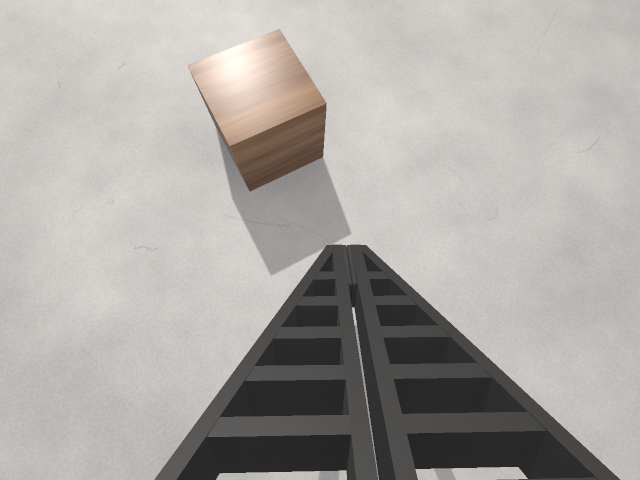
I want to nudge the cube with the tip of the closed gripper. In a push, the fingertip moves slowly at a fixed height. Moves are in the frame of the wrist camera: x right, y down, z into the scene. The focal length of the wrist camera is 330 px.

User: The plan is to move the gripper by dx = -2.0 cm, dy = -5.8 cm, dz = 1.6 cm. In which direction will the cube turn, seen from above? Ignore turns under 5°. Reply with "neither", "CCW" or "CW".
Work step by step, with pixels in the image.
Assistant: The push goes from [345, 256] to [287, 95].
In the image, it goes mostly up.
The center of mass is at [263, 116]. Projected to the push's height, it's at [261, 110].
The push's line passes right of the center of mass.
Pushing up, right of the center of mass, turns it counterclockwise.
Answer: CCW
